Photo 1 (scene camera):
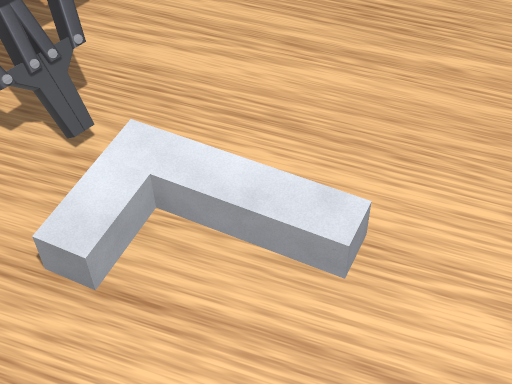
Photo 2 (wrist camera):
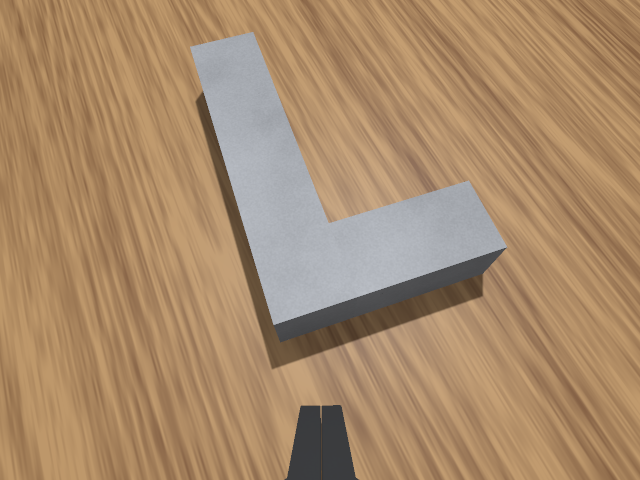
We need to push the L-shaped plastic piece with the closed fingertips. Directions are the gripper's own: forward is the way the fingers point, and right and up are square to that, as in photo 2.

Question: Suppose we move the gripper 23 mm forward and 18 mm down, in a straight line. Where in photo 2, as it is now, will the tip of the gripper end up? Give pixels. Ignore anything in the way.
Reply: [321, 426]

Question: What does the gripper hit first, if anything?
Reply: The table

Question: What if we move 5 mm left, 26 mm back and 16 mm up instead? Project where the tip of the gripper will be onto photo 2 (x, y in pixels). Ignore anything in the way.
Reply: [298, 431]

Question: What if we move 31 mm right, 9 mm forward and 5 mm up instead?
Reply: [419, 389]
